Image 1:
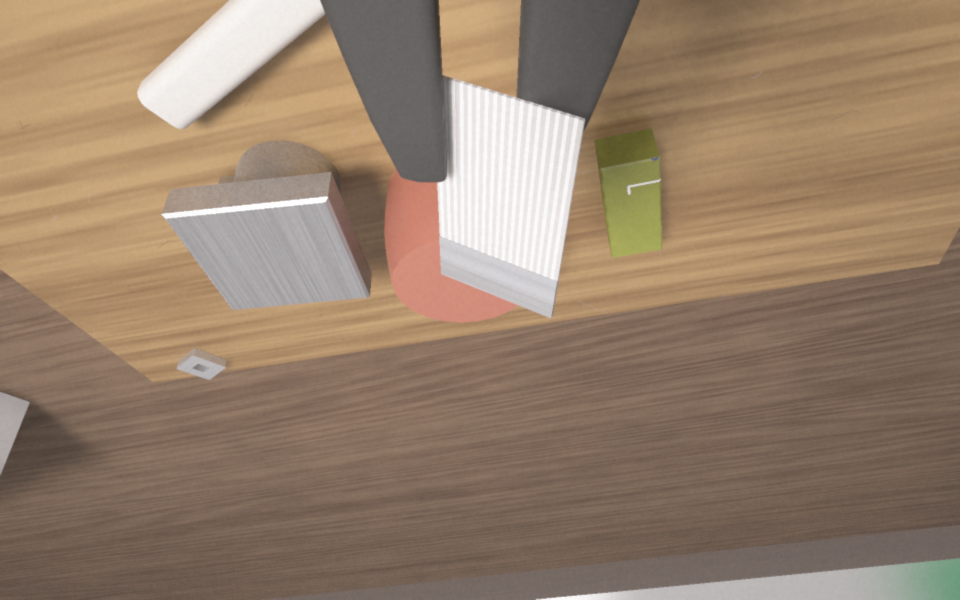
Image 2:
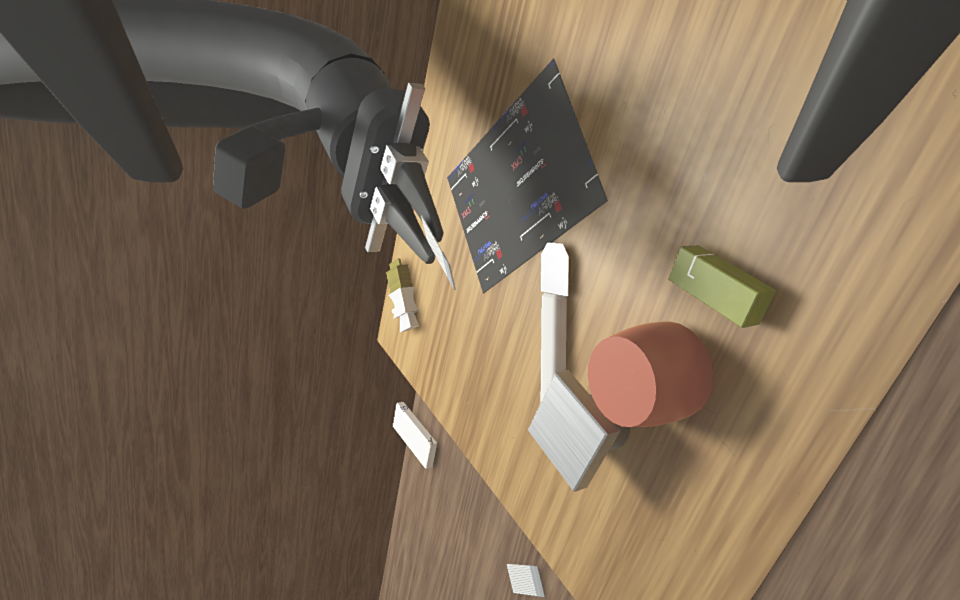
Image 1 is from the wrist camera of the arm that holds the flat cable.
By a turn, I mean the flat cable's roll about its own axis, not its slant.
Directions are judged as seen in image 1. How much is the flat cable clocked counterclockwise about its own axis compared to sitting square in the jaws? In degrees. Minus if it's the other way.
-27

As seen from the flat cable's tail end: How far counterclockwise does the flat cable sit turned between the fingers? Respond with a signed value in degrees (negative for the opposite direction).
-27

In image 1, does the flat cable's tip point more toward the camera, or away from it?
Away

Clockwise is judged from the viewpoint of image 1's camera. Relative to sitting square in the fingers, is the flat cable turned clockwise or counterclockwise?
Clockwise
